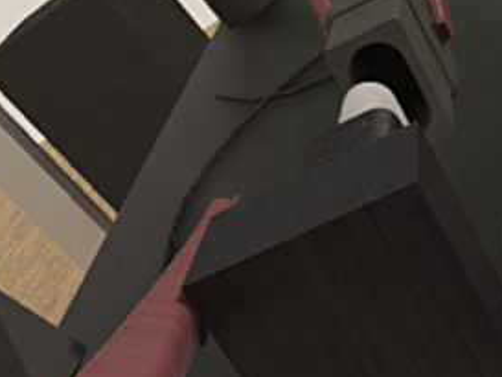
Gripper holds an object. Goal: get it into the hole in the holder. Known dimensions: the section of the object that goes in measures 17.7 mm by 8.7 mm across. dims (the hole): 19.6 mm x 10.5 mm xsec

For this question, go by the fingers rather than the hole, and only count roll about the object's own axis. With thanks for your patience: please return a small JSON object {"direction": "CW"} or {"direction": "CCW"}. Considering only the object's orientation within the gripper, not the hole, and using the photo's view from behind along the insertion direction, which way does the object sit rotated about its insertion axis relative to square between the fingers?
{"direction": "CCW"}
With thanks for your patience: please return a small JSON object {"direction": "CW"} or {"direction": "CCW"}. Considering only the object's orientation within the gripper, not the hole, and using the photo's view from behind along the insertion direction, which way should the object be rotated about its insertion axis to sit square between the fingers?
{"direction": "CW"}
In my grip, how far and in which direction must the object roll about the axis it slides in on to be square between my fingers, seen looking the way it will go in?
31.0° clockwise
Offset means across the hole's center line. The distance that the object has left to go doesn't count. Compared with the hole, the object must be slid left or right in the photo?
Right
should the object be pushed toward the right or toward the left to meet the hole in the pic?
toward the right
